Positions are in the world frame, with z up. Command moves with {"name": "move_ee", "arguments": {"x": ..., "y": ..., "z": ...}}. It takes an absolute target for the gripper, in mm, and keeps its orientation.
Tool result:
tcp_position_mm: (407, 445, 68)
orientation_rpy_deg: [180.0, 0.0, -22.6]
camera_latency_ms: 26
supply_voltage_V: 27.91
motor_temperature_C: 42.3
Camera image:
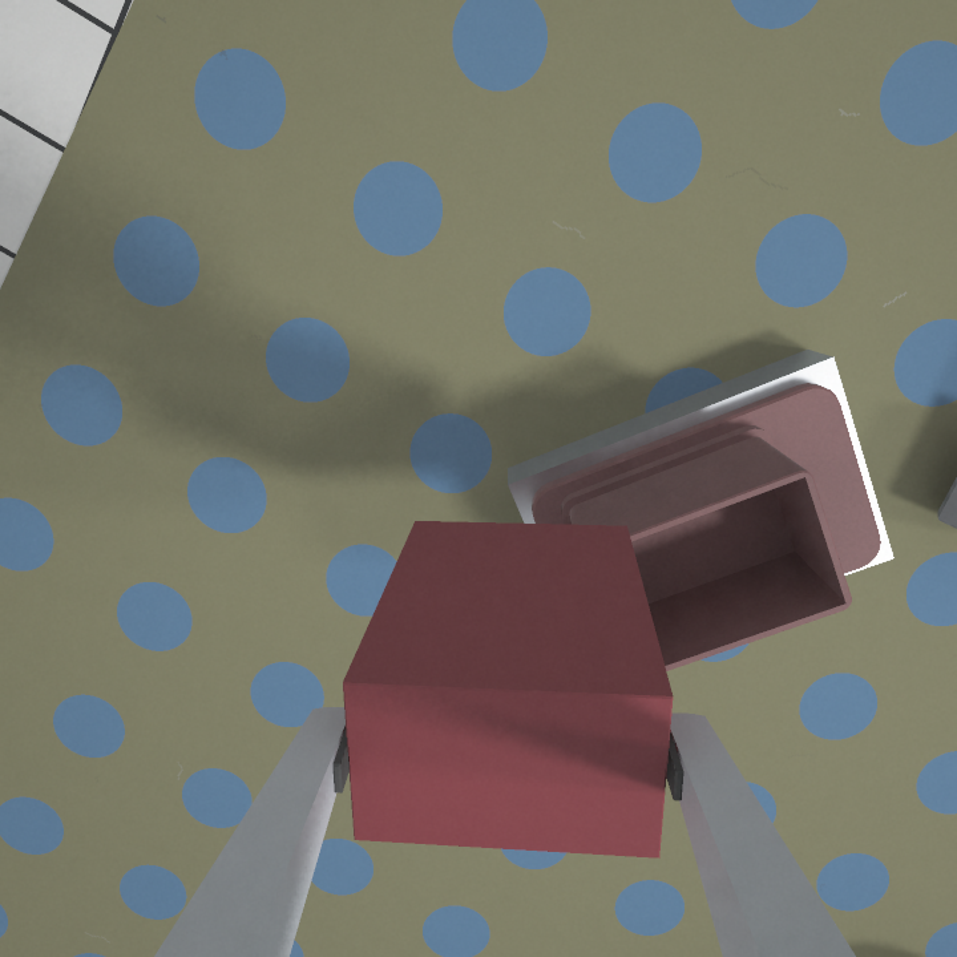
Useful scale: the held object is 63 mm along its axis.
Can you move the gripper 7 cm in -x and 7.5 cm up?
{"name": "move_ee", "arguments": {"x": 337, "y": 445, "z": 143}}
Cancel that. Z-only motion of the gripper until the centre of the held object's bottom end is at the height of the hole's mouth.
{"name": "move_ee", "arguments": {"x": 407, "y": 445, "z": 63}}
